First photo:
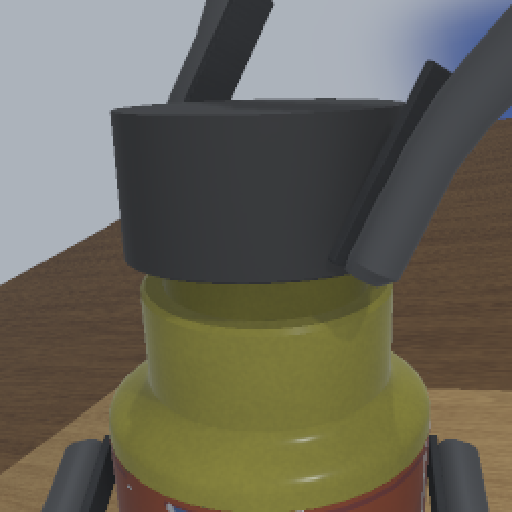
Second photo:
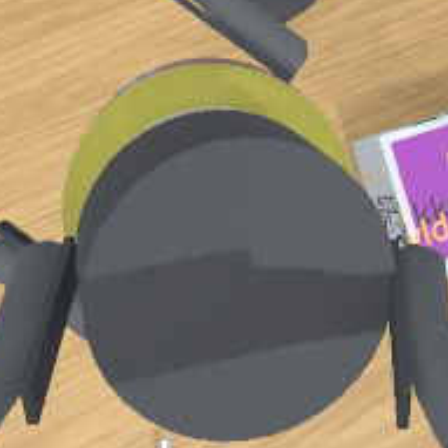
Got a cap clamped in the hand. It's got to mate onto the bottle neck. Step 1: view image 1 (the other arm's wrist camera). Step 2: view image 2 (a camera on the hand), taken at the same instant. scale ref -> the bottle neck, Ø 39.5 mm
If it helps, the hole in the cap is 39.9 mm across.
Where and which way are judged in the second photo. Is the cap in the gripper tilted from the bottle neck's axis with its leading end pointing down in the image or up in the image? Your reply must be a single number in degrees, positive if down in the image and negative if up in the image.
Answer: -4.1
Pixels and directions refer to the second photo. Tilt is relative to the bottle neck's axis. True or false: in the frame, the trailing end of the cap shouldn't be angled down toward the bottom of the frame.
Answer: True
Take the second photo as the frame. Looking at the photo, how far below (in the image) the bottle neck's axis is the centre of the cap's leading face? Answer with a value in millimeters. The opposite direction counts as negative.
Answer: 0.0
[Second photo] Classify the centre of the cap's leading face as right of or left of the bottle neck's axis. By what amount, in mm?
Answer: 0.0 mm
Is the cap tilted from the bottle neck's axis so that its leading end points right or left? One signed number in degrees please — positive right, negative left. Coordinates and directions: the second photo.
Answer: -8.1
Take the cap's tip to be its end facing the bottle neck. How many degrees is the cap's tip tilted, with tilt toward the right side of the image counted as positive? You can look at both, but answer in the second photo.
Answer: -8.1°
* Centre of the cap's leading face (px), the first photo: (266, 250)
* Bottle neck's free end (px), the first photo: (267, 276)
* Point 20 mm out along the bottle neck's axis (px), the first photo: (263, 150)
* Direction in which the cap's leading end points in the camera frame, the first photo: [0.02, 0.96, 0.29]
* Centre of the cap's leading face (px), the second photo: (216, 245)
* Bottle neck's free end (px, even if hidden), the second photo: (216, 239)
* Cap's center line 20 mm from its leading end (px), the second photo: (242, 289)
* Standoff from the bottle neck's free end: 4.3 mm
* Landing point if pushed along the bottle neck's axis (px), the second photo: (216, 239)
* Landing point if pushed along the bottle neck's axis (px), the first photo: (267, 276)
